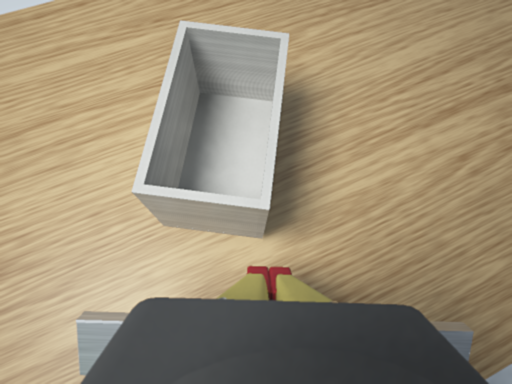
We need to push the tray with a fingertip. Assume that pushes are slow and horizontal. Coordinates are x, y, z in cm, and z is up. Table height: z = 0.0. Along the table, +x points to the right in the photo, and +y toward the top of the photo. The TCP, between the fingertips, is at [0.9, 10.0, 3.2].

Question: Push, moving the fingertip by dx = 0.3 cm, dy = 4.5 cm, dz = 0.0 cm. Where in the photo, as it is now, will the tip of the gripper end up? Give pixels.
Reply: [272, 192]

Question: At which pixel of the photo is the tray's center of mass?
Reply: [223, 139]

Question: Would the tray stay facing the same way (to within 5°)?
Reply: No.

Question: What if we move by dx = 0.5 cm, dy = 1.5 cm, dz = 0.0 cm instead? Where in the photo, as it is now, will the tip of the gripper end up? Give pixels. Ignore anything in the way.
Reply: [278, 251]

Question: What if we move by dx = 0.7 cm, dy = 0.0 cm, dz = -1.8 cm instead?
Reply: [279, 286]
